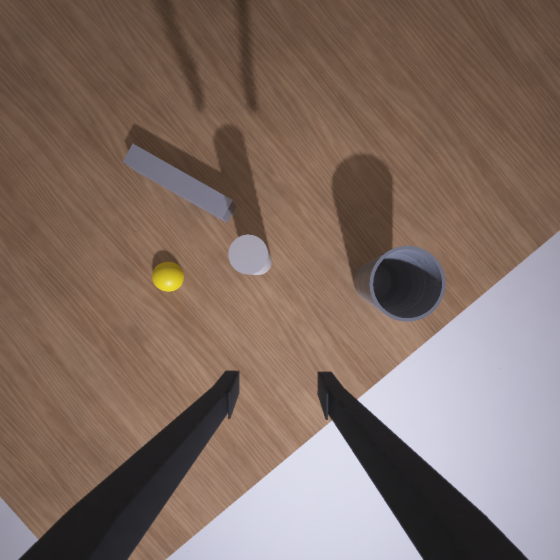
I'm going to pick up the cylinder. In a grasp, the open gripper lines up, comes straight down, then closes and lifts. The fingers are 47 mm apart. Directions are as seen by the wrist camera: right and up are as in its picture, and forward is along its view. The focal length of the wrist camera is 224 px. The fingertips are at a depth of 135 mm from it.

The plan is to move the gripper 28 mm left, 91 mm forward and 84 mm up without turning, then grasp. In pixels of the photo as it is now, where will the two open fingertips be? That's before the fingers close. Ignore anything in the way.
(228, 257) and (274, 258)

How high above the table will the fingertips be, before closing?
78 mm

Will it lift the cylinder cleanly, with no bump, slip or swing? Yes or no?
Yes

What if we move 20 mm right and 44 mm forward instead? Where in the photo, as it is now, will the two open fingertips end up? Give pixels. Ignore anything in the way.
(275, 356) and (333, 357)

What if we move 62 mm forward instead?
(252, 349) and (305, 350)
